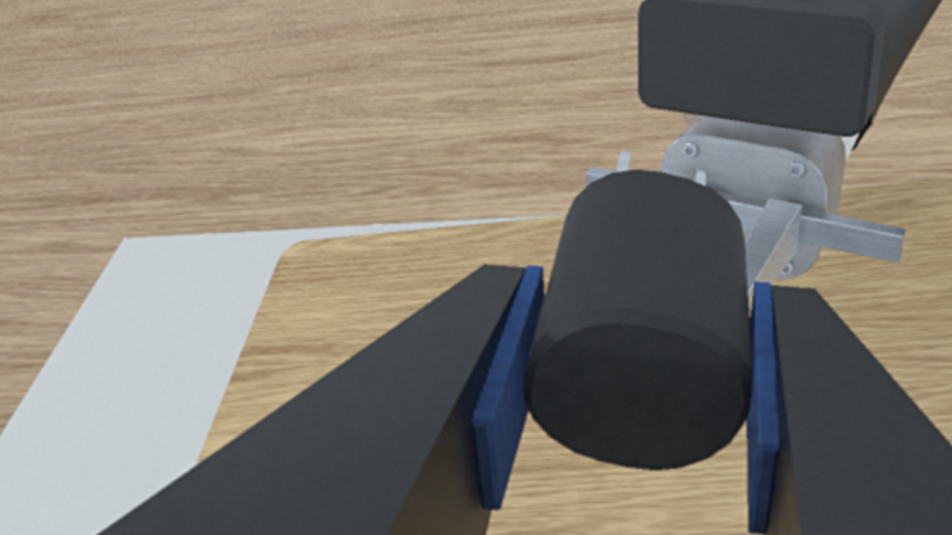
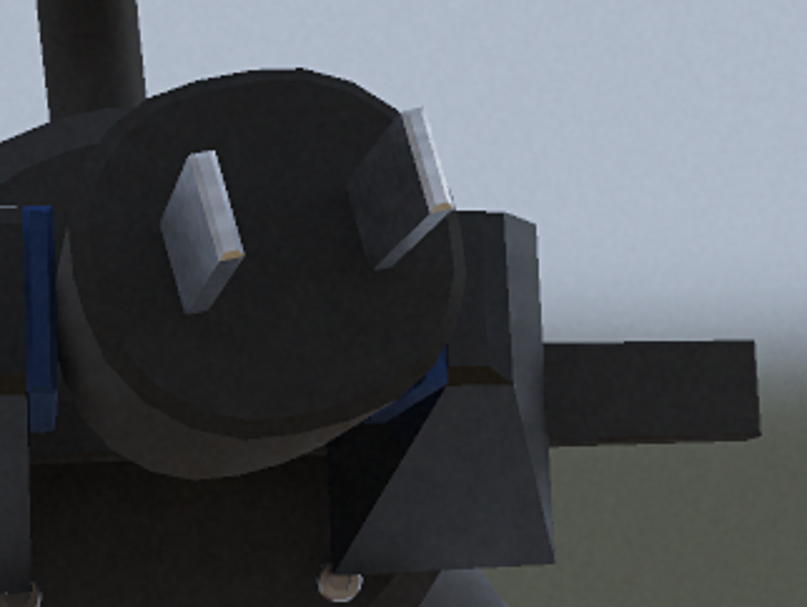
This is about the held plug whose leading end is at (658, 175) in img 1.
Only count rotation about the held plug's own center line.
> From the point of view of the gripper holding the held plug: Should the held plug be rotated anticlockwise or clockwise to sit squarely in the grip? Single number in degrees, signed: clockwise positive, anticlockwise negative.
-13.5
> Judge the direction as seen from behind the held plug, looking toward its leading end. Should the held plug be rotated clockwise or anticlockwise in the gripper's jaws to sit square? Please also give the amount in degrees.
anticlockwise, 13.5°
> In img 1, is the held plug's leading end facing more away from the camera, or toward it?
away
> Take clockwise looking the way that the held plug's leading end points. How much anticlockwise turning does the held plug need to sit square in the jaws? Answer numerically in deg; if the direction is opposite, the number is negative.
13.5
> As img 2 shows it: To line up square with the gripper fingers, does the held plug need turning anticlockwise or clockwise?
clockwise
